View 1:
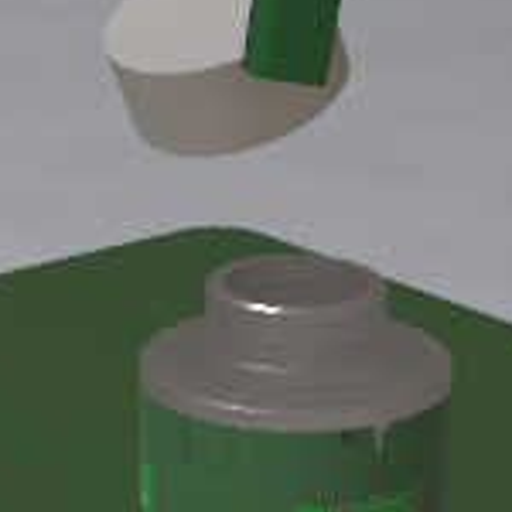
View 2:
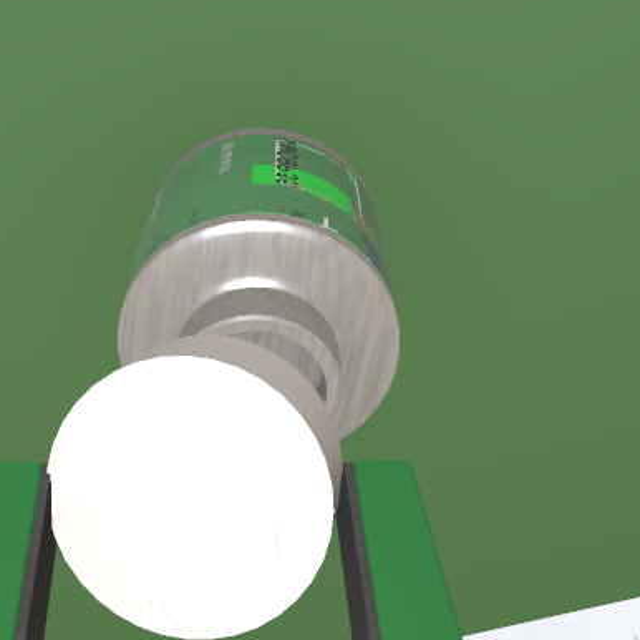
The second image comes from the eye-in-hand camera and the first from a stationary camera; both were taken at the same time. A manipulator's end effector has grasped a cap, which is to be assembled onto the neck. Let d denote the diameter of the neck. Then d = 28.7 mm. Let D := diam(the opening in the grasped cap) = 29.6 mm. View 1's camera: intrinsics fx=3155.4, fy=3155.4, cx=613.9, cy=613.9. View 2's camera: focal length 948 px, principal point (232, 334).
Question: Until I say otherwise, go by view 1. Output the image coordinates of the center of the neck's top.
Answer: (297, 280)
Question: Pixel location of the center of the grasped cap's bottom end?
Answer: (242, 93)
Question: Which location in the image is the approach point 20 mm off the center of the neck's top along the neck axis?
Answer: (297, 158)
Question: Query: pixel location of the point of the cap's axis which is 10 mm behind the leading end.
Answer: (222, 37)
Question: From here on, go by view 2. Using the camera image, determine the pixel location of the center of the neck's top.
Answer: (255, 391)
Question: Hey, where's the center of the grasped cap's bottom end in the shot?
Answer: (211, 463)
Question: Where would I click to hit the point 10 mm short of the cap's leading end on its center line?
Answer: (195, 487)
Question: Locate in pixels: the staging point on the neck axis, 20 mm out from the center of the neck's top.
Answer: (252, 468)
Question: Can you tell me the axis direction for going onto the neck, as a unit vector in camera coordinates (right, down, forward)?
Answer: [0.05, -0.51, 0.86]
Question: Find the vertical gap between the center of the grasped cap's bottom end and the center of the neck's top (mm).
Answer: 32.6
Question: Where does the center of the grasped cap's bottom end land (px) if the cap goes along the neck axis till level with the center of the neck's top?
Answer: (225, 334)
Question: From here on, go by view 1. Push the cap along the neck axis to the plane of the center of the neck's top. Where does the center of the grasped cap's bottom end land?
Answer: (242, 297)
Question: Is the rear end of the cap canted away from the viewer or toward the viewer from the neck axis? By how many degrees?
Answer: 15° toward
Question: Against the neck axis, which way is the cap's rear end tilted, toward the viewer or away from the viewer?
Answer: toward
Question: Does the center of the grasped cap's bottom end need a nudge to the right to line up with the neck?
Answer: yes
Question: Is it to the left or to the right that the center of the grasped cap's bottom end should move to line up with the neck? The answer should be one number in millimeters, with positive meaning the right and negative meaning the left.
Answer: 8.5
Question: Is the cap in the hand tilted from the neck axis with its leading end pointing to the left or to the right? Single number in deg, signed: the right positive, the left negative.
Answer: 17
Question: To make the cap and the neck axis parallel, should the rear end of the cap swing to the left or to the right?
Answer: right
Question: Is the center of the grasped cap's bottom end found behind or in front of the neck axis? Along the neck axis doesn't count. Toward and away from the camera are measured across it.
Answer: in front
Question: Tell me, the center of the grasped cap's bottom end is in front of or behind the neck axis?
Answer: in front
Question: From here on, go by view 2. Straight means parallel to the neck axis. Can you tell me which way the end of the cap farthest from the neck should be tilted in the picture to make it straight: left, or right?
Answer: Right
